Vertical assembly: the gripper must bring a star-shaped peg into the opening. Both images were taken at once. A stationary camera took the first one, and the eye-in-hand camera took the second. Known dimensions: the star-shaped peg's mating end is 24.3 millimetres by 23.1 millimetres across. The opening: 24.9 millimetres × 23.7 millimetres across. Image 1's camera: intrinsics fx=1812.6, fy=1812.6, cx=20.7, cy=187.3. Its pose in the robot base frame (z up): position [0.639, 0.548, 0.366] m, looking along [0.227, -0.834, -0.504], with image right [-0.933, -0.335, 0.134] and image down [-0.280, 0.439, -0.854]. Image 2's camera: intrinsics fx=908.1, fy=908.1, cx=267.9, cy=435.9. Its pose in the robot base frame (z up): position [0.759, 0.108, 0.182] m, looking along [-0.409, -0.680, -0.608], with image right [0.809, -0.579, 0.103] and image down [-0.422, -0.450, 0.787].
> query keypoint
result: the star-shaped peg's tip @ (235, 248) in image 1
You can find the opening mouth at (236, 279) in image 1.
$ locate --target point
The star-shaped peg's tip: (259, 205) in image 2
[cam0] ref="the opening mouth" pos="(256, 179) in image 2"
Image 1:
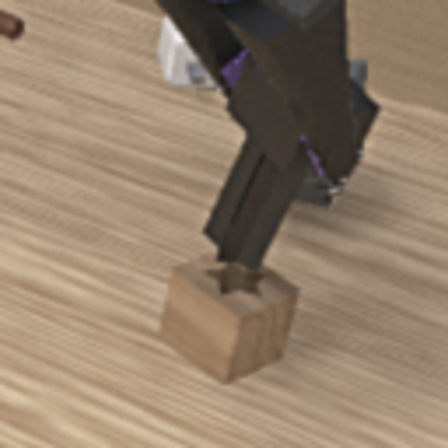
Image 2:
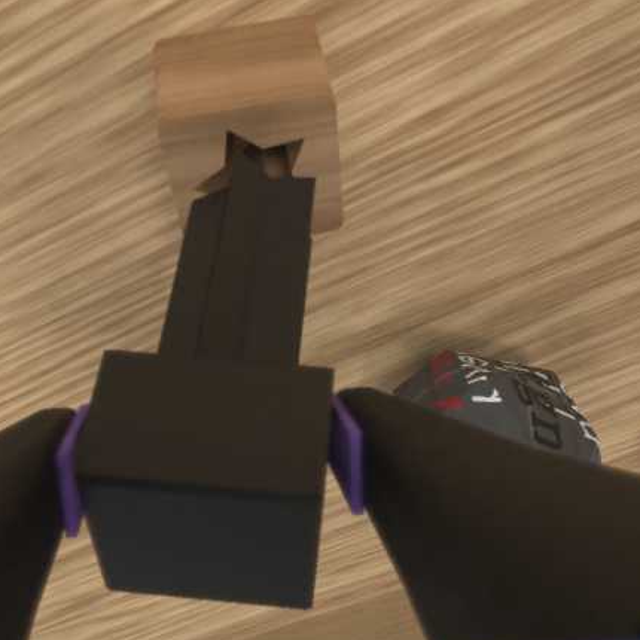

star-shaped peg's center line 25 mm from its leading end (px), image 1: (260, 195)
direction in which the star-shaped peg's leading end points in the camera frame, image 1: [-0.27, 0.74, 0.61]
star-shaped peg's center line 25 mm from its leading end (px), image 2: (243, 301)
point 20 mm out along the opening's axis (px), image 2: (266, 244)
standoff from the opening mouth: 1.44 cm
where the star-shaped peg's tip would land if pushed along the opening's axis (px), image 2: (252, 159)
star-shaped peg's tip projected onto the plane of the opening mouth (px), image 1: (227, 283)
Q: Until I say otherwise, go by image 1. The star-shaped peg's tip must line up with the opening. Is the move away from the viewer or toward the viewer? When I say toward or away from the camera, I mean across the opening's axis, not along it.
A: away
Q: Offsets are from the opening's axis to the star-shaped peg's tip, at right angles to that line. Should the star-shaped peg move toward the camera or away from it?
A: away
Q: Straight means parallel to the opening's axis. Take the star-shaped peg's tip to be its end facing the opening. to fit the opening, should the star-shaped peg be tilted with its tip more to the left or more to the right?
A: right
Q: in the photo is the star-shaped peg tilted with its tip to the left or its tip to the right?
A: left
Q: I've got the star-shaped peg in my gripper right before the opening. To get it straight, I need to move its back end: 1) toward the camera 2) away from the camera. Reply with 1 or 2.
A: 2
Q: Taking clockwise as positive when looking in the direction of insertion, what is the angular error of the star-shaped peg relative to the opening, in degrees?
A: 7°
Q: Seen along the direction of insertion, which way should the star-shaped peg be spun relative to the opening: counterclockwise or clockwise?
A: It should be spun counterclockwise.
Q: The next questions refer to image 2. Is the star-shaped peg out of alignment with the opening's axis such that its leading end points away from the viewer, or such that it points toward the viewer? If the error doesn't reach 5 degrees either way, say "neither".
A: neither
